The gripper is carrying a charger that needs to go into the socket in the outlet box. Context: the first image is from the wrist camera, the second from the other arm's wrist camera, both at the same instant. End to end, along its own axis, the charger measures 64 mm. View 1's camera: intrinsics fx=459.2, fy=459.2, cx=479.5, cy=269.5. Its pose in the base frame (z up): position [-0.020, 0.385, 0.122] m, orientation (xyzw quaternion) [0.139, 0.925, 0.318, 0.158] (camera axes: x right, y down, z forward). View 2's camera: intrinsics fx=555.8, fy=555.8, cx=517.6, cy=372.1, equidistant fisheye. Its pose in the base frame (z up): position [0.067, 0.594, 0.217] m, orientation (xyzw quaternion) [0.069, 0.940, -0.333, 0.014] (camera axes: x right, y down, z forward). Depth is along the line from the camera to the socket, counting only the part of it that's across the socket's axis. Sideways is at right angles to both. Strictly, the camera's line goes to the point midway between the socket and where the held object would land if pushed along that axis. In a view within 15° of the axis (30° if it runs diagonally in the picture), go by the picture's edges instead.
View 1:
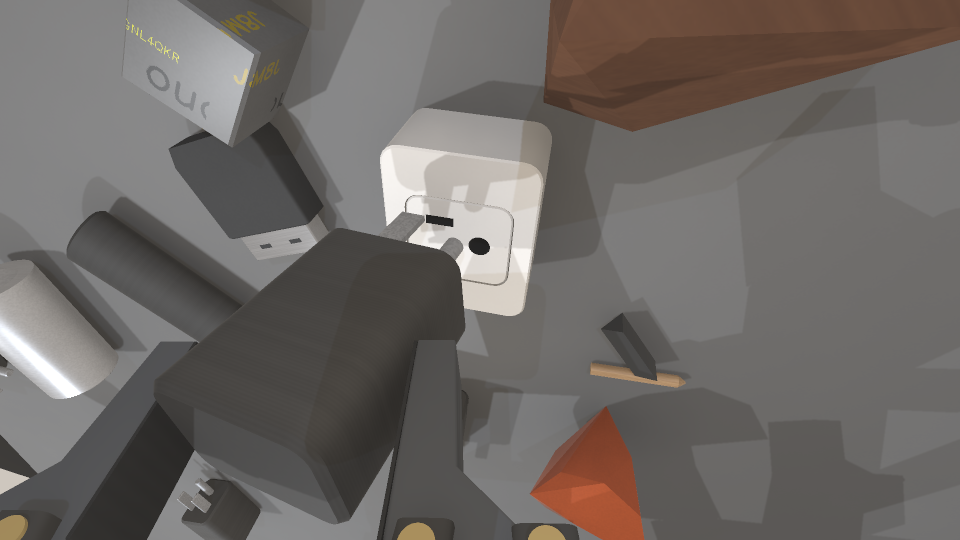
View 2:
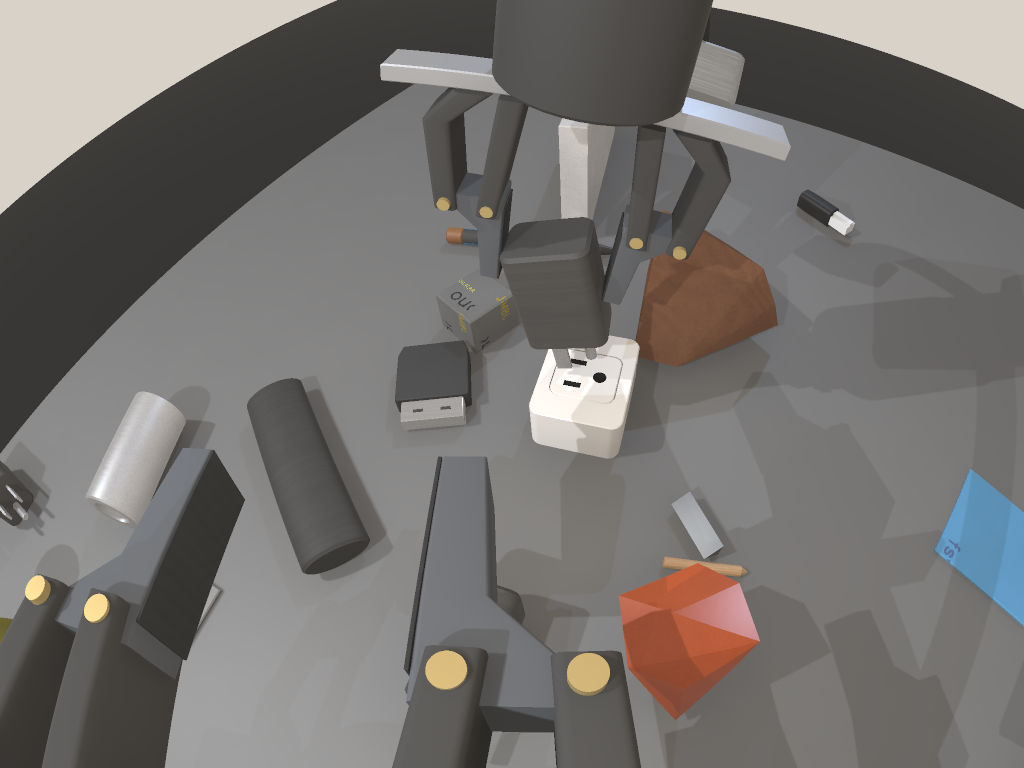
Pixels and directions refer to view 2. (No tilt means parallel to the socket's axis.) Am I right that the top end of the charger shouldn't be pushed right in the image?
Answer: No
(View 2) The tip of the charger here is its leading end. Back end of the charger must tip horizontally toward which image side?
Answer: Right
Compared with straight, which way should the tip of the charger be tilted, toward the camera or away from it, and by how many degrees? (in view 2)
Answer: Away from the camera, 3°
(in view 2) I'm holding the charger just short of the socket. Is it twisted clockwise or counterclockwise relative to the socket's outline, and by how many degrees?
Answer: Counterclockwise, 6 degrees.
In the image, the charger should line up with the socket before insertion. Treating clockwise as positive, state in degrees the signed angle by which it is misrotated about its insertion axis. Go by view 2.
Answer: -6°
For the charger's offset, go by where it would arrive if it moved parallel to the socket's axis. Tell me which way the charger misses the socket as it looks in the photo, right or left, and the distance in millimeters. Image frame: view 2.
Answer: Left, 4 millimeters
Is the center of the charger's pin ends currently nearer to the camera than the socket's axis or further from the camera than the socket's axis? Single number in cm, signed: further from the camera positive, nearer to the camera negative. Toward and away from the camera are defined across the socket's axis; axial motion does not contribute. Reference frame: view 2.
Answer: 0.5
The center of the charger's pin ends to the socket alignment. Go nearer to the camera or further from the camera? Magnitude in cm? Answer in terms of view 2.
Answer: Nearer, 0.5 cm
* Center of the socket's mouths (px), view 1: (458, 243)
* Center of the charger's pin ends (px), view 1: (435, 240)
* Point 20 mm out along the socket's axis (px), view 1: (438, 292)
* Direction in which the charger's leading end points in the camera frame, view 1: [0.39, -0.58, 0.71]
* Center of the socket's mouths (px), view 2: (586, 375)
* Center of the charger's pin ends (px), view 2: (578, 356)
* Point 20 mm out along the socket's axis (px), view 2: (587, 345)
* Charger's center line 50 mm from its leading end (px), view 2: (555, 267)
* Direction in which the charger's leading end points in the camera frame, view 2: [0.25, 0.65, 0.71]
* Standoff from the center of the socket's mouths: 0.6 cm
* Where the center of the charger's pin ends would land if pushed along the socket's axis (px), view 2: (578, 365)
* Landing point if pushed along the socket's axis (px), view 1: (441, 226)
